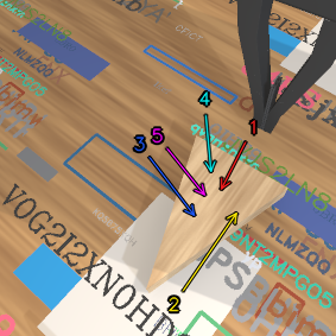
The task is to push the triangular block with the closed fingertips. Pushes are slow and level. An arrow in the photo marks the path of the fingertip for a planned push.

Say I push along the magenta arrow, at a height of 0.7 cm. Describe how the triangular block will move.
It slides, and turns clockwise by about 15° (seen from above).
